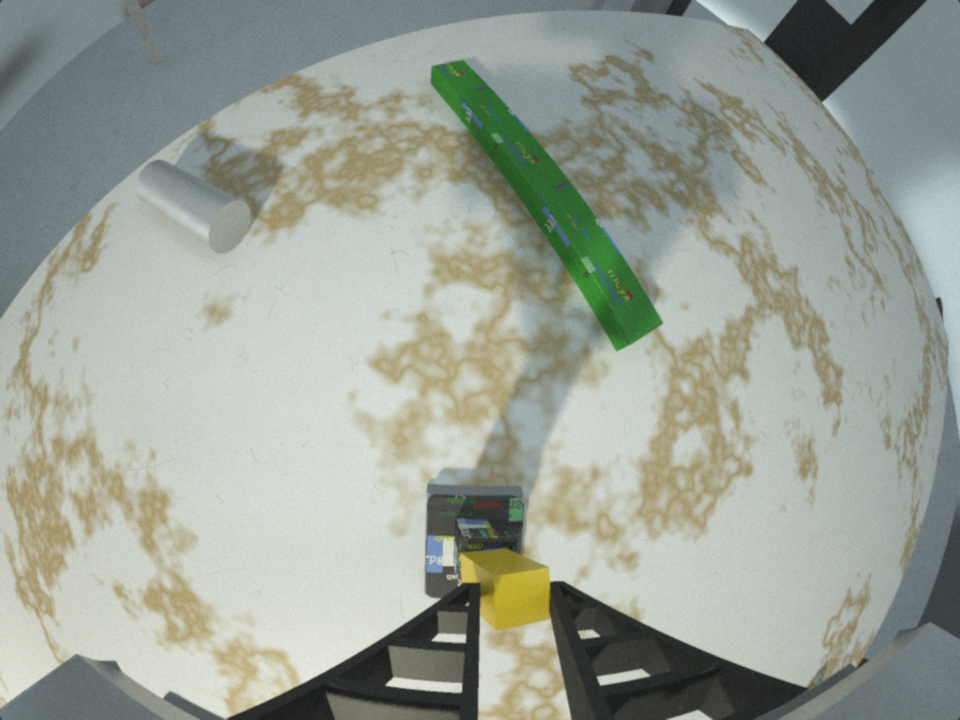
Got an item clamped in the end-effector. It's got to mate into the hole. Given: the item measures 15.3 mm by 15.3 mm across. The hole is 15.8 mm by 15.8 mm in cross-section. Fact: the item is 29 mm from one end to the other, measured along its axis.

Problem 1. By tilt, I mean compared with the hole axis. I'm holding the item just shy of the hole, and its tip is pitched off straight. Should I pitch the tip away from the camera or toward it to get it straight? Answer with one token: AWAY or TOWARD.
TOWARD
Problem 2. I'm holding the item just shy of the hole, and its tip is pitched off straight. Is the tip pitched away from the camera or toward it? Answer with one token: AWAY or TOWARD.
AWAY
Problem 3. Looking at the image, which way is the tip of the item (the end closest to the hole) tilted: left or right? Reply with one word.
left
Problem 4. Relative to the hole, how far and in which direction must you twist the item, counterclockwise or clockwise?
Twist it 2° clockwise.
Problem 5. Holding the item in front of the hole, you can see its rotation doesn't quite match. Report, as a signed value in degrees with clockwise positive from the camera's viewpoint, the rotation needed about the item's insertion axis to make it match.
+2 degrees
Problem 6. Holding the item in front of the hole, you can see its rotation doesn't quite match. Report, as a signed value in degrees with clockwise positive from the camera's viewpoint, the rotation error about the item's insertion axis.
-2 degrees
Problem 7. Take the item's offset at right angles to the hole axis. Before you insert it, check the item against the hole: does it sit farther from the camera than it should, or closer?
Farther
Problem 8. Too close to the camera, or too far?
Too far.
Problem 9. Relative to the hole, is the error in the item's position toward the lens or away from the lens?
Away from the lens
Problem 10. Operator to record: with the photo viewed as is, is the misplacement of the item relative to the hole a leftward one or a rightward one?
Leftward
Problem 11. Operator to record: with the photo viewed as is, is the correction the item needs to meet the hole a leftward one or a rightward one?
Rightward
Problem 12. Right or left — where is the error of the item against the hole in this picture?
Left
